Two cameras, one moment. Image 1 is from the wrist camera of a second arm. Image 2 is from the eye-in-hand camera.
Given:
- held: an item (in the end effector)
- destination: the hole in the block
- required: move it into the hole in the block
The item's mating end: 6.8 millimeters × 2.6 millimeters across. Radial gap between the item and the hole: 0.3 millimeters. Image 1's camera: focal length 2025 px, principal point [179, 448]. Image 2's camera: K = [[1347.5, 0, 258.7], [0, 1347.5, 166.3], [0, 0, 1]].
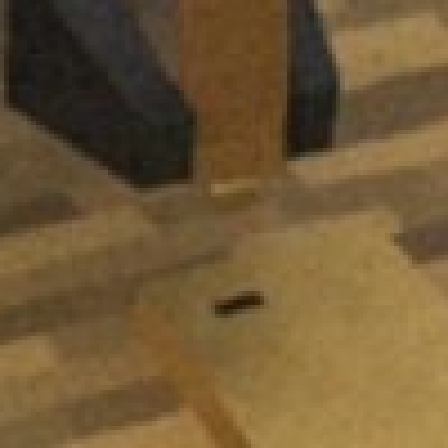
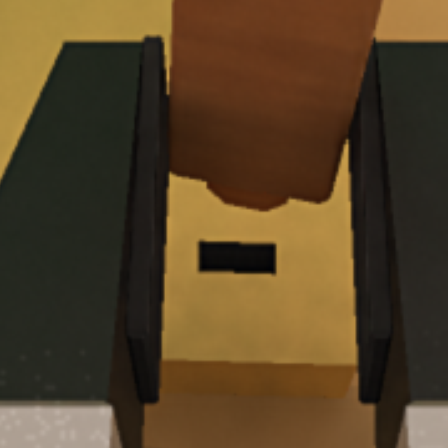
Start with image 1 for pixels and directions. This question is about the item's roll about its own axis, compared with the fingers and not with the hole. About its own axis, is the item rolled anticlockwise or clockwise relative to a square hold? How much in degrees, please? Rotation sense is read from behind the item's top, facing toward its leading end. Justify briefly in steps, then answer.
Across its leading end, its midline runs from [221, 212] to [244, 208]
Square in the fingers, that would run from [221, 214] to [243, 207]
So it's rolled about 10° clockwise
So: clockwise, 10 deg
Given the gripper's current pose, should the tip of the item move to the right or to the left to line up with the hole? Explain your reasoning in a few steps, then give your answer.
Leading end at [232, 210], hole at [238, 304]
Gap along the axis ≈ 15.2 mm
Pushed straight in, it lands at [234, 297]
Its miss has a component of 4.2 px to the left
Scale that way ≈ 7.03 px/mm
Offset = 4.2 / 7.03 = 0.6 mm
So: right
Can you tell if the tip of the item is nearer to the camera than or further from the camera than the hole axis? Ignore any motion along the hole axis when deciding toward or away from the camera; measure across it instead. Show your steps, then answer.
Image 1: leading end at [232, 210], hole at [238, 304]
Image 2: leading end at [246, 201], hole at [237, 257]
Let g be the gap along the axis, d the offset away from image 1's camera, and s the offset to the right in image 1
s ≈ -0.6 mm
In image 1 it looks 12.8 mm out along the axis: 0.78 g + 0.62 d = 12.8
In image 2 it looks 4.8 mm out along the axis: 0.42 g - 0.87 d + 0.28 s = 4.8
Solving: g = 15.1 mm, d = 1.6 mm
So: further
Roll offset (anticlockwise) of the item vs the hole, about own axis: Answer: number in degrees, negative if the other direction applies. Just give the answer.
-10
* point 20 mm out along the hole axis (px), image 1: [237, 188]
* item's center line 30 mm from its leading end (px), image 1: [232, 22]
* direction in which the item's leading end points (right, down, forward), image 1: [0.02, 0.72, 0.70]
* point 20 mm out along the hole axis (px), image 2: [252, 156]
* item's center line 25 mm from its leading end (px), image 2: [272, 28]
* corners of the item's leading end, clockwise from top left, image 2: [228, 191], [267, 198], [265, 212], [225, 204]
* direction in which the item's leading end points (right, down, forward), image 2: [-0.08, 0.50, 0.86]
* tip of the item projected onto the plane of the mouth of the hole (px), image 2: [235, 273]
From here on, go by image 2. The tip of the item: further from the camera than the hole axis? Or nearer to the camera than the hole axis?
nearer
